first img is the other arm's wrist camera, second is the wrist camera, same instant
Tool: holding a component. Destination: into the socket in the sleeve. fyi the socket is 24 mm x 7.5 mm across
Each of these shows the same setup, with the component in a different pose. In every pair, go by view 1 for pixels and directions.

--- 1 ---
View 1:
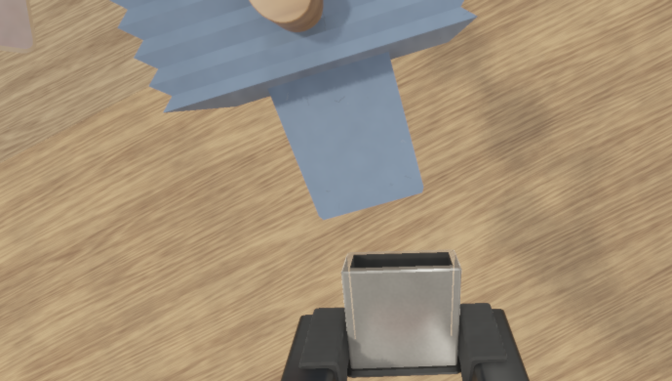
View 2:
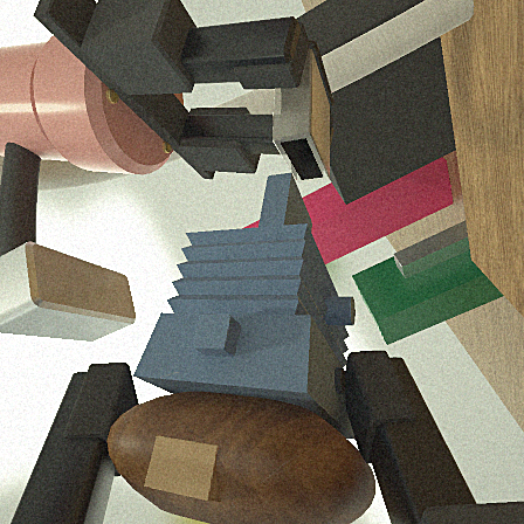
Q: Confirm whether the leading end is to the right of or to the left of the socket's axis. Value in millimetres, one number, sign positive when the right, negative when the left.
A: -6.0

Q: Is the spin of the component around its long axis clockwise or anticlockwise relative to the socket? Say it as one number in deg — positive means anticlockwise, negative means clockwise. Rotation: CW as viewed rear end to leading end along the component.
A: +1.0

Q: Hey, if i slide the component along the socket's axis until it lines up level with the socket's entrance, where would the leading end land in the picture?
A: (376, 263)

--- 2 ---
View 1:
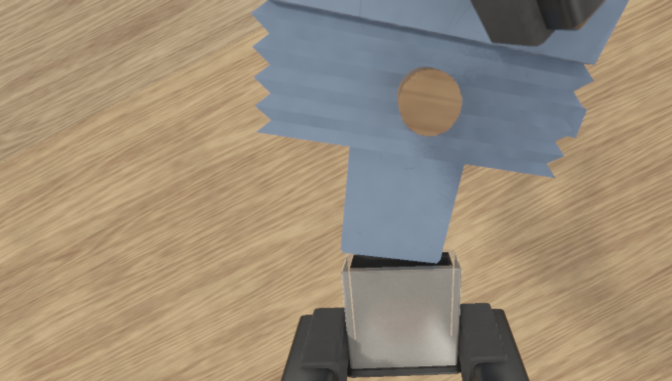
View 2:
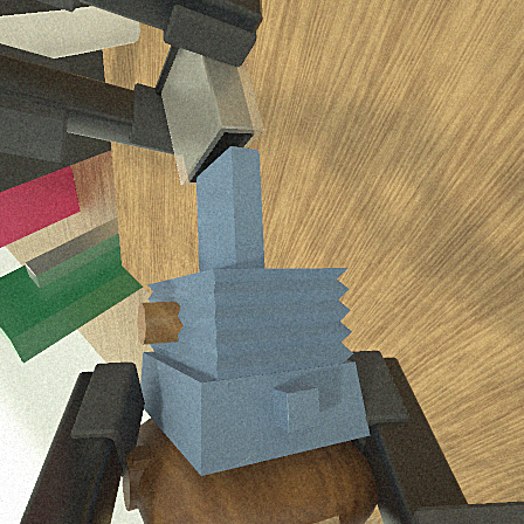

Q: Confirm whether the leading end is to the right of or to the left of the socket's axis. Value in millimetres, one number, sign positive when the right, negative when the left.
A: -2.5

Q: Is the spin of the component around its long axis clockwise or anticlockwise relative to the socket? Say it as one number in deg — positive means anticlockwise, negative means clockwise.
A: +2.3

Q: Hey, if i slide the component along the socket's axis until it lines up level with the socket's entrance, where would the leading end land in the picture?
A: (390, 260)

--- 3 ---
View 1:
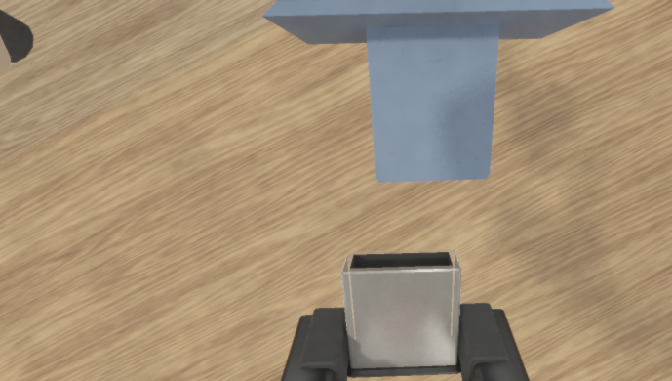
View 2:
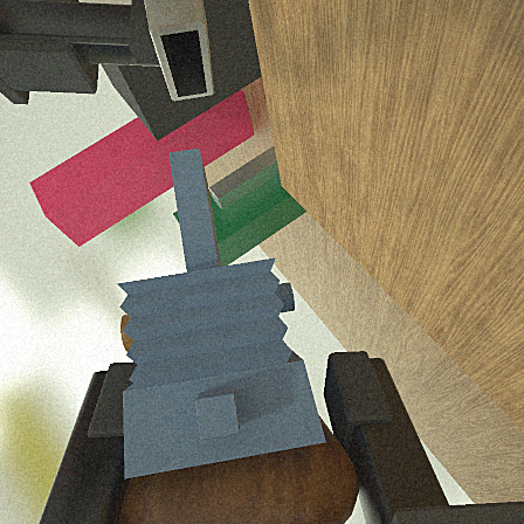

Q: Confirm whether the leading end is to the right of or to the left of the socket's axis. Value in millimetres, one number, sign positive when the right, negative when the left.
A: +6.9

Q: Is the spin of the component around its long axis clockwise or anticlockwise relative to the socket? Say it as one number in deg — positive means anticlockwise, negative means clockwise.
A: 0.0

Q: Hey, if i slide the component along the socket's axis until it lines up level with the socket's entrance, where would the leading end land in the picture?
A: (430, 265)

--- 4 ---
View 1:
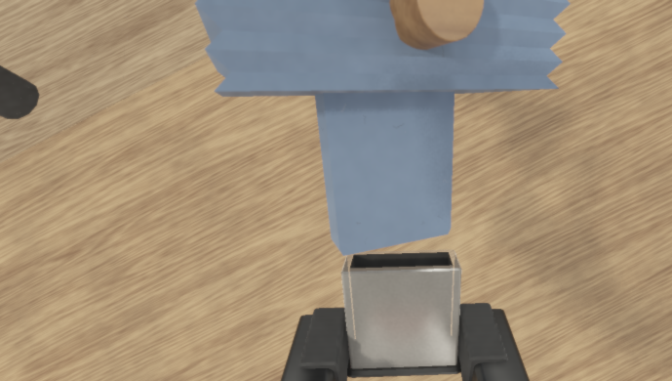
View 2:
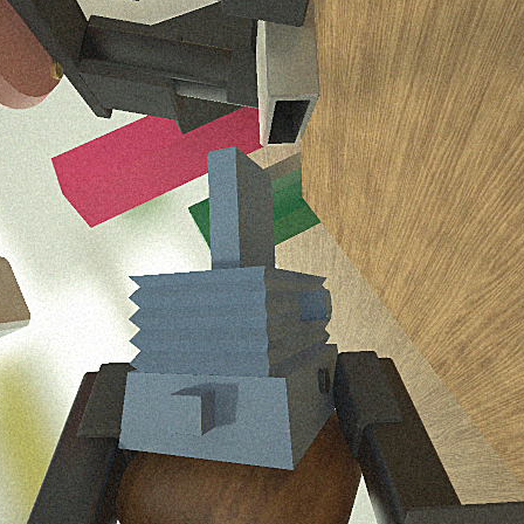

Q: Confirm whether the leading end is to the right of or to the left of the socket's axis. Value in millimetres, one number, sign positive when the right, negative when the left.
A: -1.7

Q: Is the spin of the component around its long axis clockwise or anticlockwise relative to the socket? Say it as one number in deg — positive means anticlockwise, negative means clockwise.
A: +23.8

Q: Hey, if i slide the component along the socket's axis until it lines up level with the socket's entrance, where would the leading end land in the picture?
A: (394, 283)

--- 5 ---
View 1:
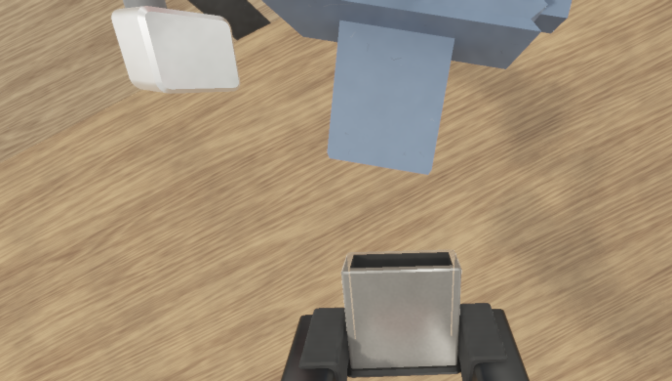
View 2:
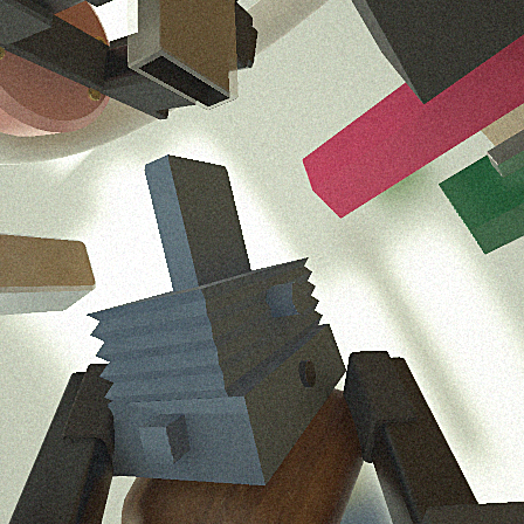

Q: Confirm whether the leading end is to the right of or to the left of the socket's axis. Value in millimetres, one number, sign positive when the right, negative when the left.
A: -4.0

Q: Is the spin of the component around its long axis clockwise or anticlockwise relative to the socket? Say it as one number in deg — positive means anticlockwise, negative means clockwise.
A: -6.0

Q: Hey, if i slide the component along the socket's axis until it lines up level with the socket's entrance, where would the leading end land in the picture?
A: (384, 254)
